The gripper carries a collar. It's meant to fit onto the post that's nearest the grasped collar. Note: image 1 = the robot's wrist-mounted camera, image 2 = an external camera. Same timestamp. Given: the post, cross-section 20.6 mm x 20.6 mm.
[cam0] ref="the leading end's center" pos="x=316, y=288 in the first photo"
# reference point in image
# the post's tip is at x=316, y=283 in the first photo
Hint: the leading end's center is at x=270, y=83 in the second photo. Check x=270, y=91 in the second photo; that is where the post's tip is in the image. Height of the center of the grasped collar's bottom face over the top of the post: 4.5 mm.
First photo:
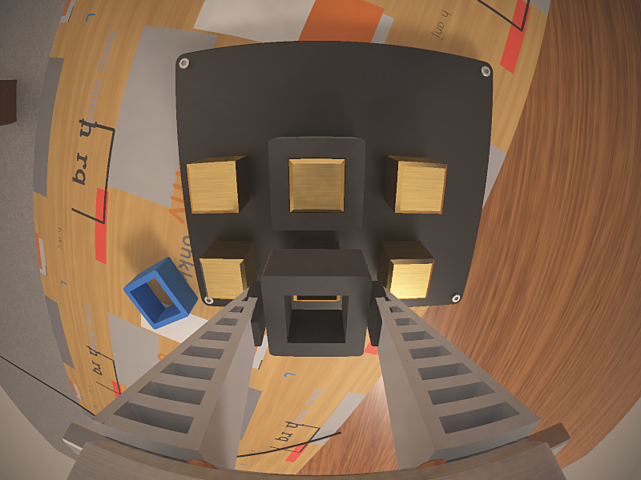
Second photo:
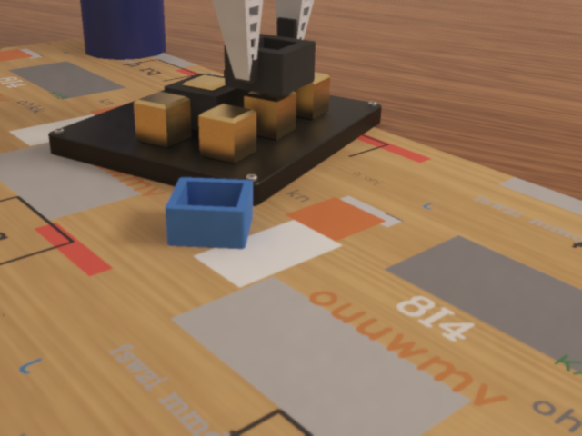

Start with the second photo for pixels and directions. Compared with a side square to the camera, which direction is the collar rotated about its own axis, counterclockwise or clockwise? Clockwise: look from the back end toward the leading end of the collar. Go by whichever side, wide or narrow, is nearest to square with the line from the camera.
clockwise

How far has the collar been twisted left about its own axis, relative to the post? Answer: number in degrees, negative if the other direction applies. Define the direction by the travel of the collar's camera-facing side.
0
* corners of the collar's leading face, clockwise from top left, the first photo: x=270, y=248, x=363, y=248, x=357, y=322, x=276, y=321
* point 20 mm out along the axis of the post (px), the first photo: x=316, y=311
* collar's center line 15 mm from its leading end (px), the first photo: x=316, y=310
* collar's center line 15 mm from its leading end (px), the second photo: x=270, y=55
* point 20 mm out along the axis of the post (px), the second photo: x=270, y=54
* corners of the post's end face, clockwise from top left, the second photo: x=248, y=93, x=265, y=85, x=292, y=90, x=276, y=98
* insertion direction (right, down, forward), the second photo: [-0.02, 0.90, 0.44]
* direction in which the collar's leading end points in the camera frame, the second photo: [-0.02, 0.90, 0.44]
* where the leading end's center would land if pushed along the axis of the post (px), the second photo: x=270, y=91
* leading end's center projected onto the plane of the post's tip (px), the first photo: x=316, y=283
